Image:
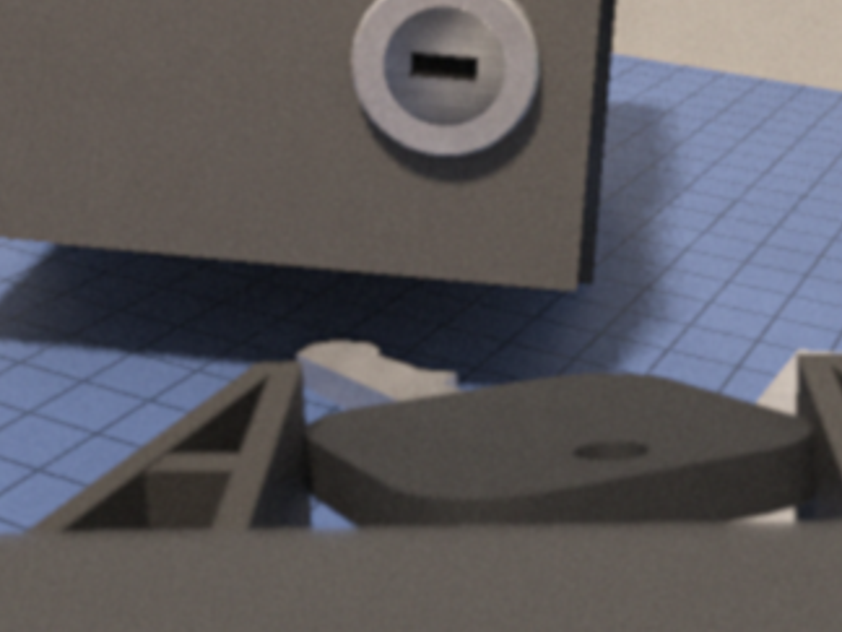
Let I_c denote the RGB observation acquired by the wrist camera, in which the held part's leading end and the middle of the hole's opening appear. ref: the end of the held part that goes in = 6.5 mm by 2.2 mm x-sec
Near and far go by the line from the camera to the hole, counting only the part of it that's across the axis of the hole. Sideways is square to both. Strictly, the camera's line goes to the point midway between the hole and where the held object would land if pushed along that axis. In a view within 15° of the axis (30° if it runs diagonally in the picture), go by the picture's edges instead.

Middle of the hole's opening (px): [444, 66]
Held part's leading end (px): [325, 357]
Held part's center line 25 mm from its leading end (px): [454, 413]
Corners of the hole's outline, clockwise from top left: [411, 51], [478, 57], [477, 81], [409, 76]
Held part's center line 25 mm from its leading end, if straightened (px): [252, 525]
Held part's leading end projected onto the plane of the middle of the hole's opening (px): [397, 193]
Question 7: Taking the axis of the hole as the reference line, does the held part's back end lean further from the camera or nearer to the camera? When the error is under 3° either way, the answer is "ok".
Nearer
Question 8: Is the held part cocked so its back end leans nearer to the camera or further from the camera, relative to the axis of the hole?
Nearer
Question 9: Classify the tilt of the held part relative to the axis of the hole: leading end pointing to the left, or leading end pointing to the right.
Left
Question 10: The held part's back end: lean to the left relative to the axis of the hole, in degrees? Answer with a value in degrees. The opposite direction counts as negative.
-21
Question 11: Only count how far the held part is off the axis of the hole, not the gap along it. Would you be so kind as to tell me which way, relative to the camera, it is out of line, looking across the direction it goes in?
Away from the camera
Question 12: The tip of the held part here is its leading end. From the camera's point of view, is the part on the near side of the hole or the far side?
The far side.
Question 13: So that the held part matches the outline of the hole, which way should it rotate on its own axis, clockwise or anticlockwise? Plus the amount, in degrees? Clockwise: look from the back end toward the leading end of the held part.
5° clockwise
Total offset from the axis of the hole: 14.4 mm
